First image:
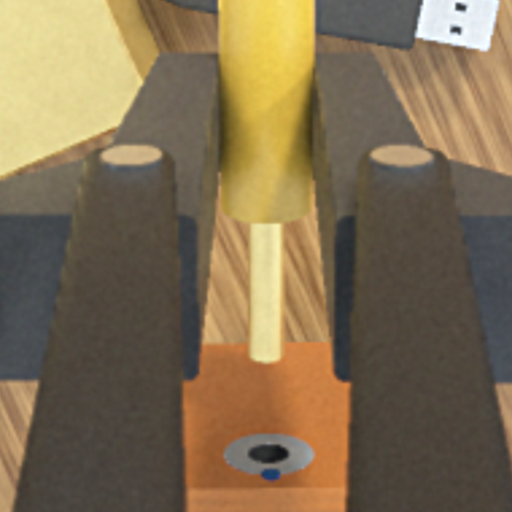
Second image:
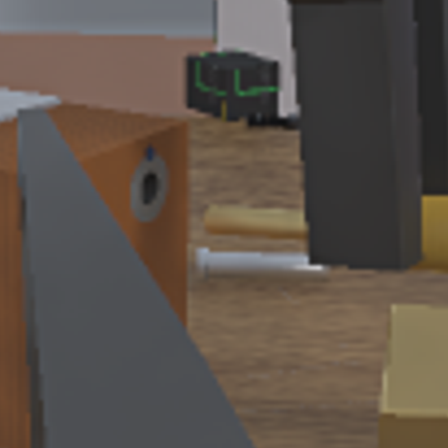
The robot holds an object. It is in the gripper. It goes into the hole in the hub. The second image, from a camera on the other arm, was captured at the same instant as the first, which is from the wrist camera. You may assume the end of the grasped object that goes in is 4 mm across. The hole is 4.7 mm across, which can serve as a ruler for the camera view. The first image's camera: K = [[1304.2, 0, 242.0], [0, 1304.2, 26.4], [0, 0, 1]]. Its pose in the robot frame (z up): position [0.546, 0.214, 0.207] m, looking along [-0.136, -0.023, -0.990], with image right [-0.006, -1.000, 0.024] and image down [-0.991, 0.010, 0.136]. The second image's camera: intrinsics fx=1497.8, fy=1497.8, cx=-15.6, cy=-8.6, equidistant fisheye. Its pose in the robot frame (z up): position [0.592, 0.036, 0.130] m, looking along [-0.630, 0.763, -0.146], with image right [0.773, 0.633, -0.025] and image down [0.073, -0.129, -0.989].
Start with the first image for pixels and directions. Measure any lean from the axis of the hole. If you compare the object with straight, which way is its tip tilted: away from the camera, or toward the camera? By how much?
Away from the camera, 6 degrees

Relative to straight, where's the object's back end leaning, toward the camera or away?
It's leaning toward the camera.

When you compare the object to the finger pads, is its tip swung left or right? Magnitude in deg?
0°

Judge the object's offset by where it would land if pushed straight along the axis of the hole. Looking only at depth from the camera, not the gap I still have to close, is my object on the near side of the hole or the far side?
It's on the far side.

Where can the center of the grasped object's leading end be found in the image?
(266, 358)

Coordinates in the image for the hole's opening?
(268, 453)

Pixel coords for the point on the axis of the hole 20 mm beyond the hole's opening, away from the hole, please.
(268, 279)

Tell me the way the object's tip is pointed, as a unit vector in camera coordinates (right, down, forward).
[0.00, 0.97, 0.23]

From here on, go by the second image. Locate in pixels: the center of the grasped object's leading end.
(208, 219)

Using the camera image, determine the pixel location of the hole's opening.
(149, 188)

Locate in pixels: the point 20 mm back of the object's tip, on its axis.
(336, 228)

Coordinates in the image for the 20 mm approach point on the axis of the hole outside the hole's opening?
(272, 209)

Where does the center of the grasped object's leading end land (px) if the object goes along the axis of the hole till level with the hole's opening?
(149, 208)

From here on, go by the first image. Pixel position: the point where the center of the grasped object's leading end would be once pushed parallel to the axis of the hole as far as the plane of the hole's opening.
(266, 441)

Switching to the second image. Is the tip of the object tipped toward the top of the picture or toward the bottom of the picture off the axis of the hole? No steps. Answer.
down

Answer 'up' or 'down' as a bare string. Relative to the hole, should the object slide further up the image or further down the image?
up

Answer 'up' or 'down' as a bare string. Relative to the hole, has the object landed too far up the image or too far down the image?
down
